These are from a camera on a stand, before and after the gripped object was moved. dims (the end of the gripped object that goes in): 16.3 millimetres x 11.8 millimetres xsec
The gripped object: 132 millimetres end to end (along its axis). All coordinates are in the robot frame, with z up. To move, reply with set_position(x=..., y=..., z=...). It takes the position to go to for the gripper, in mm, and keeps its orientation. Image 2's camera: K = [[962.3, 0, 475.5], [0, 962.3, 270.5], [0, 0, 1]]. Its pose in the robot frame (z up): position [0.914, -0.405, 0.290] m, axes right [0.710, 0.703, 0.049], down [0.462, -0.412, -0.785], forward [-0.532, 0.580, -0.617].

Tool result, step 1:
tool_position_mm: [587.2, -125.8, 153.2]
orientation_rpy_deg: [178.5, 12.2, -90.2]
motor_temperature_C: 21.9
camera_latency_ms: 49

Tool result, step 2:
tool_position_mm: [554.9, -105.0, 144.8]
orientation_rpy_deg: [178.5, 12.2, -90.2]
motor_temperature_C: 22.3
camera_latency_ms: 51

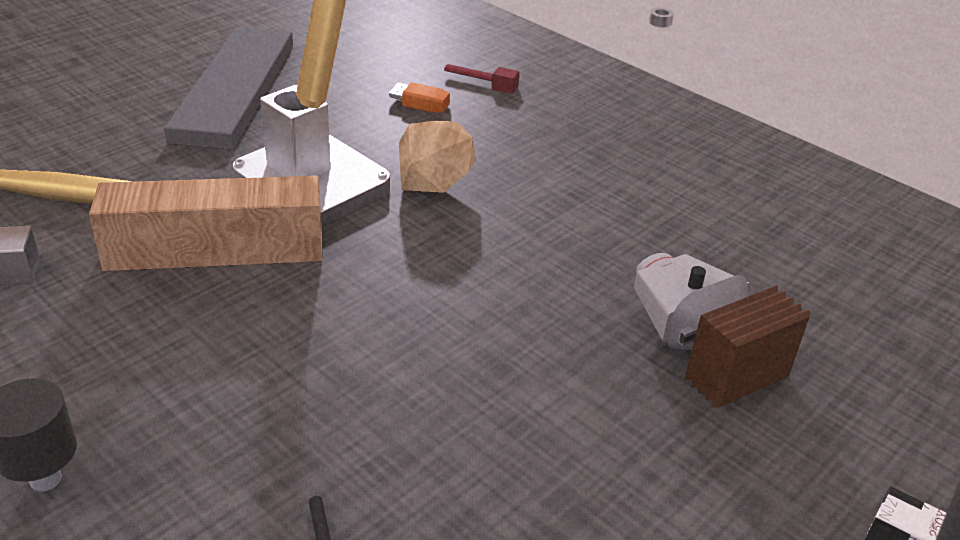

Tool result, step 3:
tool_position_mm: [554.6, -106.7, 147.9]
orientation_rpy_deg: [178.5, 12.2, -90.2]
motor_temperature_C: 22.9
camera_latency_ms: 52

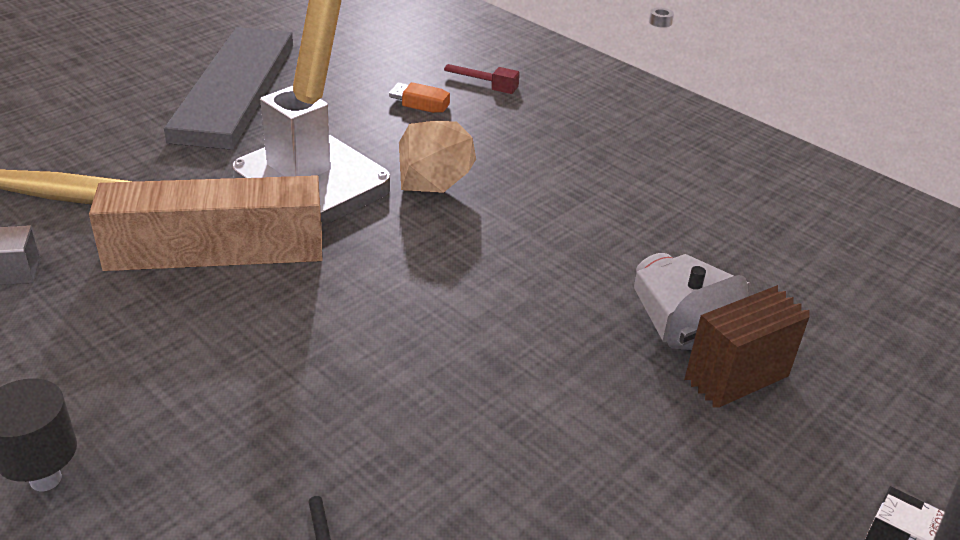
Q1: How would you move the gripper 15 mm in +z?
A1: set_position(x=554.6, y=-106.7, z=162.9)
